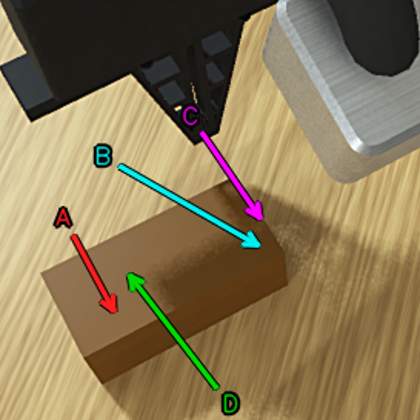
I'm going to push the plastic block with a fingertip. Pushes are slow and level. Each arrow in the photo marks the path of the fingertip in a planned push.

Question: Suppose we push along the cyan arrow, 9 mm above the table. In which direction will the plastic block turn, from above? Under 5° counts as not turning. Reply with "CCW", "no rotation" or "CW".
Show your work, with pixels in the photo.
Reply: The push goes from [120, 166] to [257, 245].
In the photo, it goes mostly right.
The center of mass is at [169, 279]. Projected to the push's height, it's at [171, 284].
The push's line passes above the center of mass.
Pushing right, above the center of mass, turns it clockwise.
Answer: CW
